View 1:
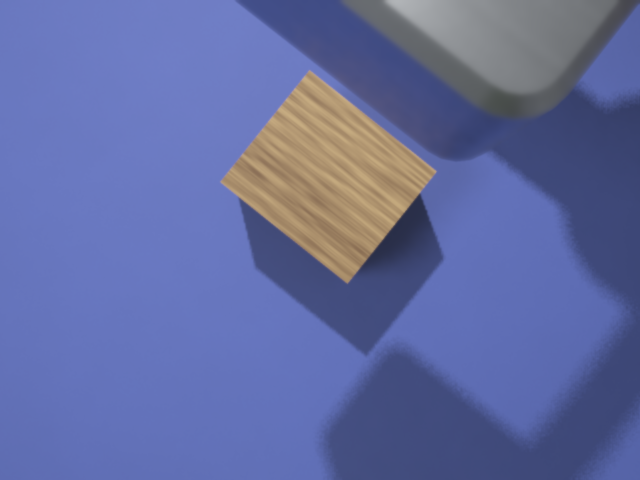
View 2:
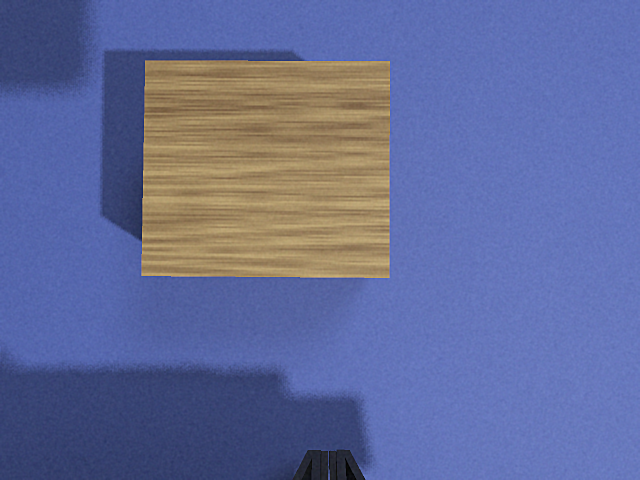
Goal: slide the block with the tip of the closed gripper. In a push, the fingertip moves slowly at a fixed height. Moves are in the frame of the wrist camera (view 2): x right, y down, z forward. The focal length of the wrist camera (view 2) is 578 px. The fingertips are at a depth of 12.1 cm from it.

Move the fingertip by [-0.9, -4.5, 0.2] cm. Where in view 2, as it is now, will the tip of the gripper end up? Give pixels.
[287, 245]

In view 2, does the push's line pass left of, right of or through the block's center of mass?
Through it

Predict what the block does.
It slides along with almost no turn.
